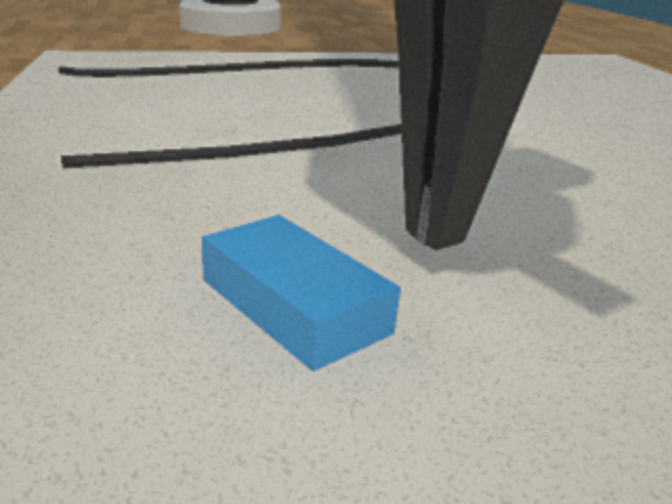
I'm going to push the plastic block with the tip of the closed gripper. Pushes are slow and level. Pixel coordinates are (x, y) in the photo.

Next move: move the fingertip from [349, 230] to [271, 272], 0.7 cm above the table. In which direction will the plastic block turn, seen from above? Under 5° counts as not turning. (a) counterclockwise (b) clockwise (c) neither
a
